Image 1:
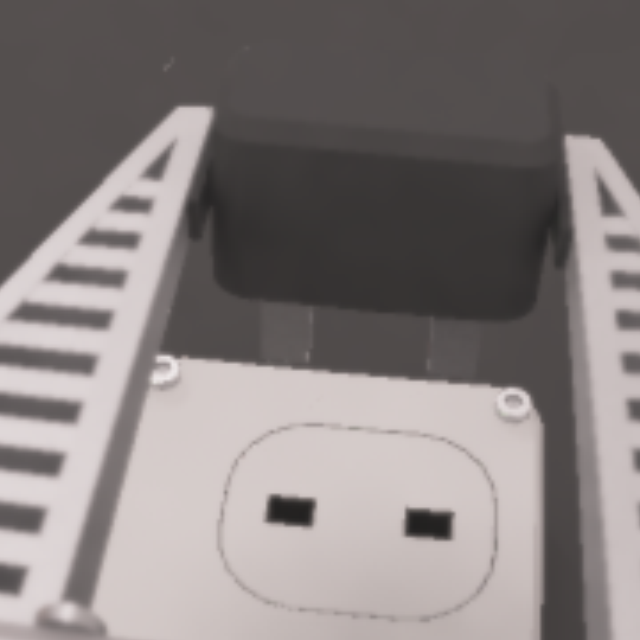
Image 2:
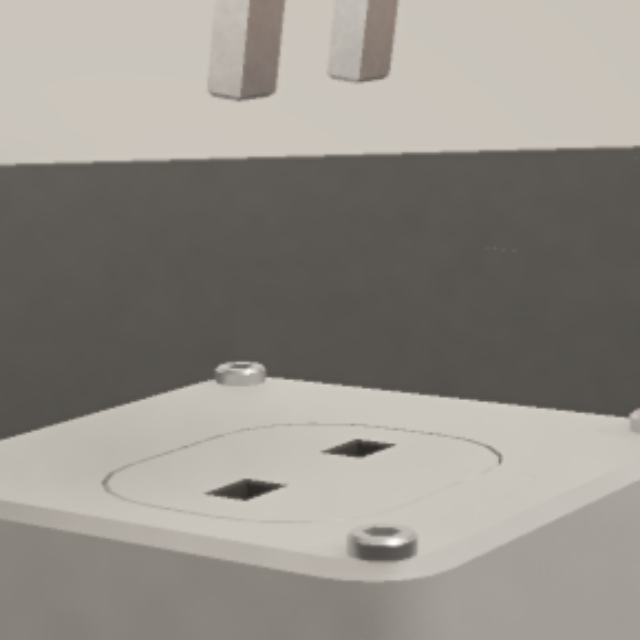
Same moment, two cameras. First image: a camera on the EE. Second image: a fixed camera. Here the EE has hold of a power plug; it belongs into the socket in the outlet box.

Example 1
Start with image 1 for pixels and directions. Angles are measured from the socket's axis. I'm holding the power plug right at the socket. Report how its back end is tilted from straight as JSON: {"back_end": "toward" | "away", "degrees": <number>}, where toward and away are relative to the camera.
{"back_end": "away", "degrees": 8}
